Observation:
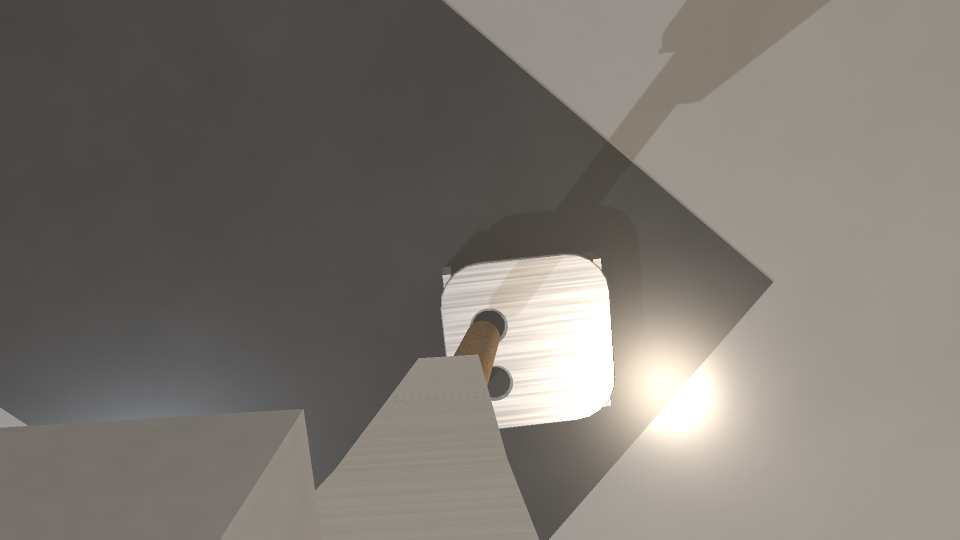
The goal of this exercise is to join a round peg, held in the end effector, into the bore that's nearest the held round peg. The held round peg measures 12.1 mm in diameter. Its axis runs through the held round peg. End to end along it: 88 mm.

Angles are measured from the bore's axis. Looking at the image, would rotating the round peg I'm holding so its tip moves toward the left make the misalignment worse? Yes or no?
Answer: No
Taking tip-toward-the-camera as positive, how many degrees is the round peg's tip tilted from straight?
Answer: -5 degrees
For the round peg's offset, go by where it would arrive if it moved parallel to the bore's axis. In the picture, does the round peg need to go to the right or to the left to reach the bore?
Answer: It needs to go to the right.
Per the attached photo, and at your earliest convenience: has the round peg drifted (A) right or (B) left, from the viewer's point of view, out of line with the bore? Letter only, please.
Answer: B
